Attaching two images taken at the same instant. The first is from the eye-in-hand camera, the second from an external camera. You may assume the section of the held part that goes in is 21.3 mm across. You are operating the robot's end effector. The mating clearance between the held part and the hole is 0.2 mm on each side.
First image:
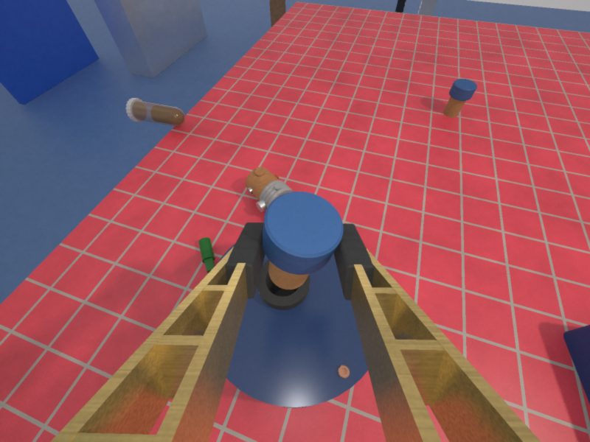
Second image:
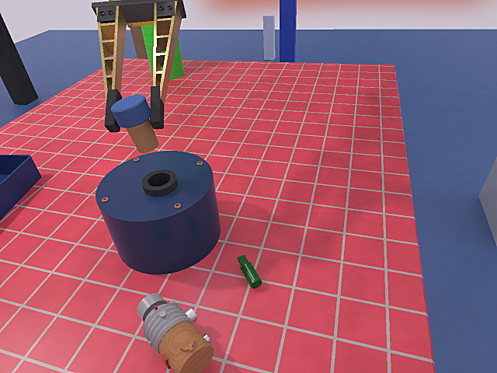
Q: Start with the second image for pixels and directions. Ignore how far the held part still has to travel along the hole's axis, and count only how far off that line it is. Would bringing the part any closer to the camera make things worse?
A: No
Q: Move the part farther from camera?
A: No
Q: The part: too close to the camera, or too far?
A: Too far
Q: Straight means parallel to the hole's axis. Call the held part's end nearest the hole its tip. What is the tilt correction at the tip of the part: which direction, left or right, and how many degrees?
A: Left, 9°
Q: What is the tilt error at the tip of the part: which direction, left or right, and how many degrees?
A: Right, 9°
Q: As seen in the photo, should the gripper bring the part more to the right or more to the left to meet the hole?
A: It should bring it more to the right.
